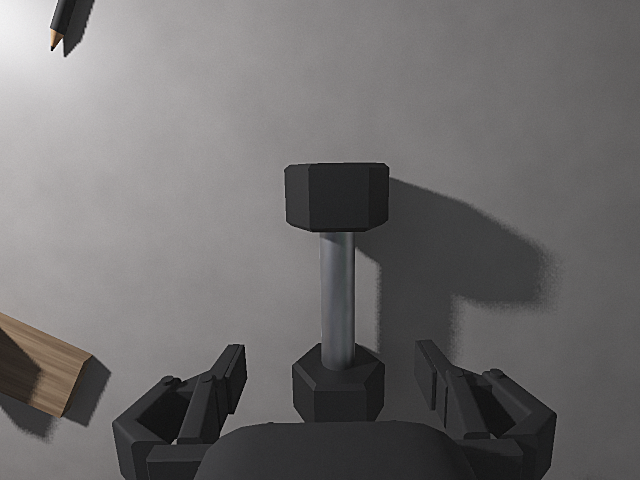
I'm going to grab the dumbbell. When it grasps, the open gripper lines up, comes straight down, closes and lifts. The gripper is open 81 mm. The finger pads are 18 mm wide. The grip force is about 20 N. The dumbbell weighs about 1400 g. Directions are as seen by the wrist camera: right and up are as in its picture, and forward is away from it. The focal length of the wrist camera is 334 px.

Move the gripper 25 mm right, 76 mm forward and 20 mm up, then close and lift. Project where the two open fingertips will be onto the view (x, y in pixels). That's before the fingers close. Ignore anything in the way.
(305, 293) and (419, 290)

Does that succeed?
Yes.
